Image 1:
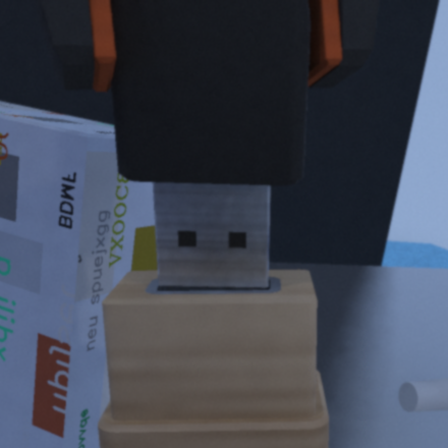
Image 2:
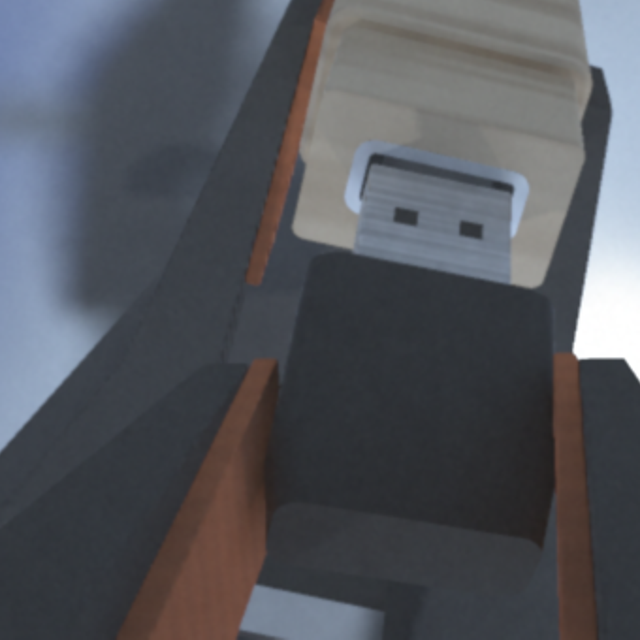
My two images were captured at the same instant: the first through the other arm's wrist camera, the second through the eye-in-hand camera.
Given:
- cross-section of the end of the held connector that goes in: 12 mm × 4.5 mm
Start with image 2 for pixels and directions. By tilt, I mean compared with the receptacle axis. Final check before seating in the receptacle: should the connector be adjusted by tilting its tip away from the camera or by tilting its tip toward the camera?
It should be adjusted by tilting its tip 9.6° away from the camera.
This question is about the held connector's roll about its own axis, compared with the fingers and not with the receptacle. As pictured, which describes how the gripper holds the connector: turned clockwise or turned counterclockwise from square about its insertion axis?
It's held turned clockwise from square.
